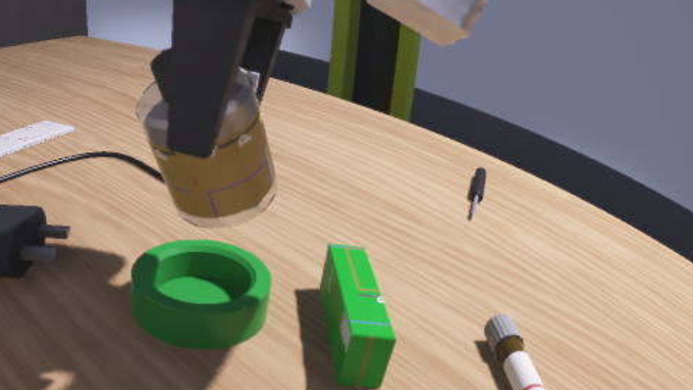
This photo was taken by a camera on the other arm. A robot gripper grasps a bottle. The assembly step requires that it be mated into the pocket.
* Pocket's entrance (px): (201, 272)
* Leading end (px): (226, 194)
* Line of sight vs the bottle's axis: 50°
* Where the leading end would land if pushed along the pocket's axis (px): (220, 277)
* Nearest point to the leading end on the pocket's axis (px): (205, 190)

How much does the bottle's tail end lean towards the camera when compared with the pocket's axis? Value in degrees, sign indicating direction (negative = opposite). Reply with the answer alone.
18

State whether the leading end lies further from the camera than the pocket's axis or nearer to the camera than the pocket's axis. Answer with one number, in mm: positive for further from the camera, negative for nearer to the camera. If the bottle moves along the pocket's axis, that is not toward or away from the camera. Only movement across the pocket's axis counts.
-3.1

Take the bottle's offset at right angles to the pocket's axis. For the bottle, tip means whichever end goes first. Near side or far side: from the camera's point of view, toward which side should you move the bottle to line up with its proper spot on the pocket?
Far side

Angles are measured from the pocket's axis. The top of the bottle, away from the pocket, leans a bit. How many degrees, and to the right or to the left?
16° to the left

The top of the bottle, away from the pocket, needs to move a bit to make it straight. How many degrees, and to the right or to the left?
16° to the right
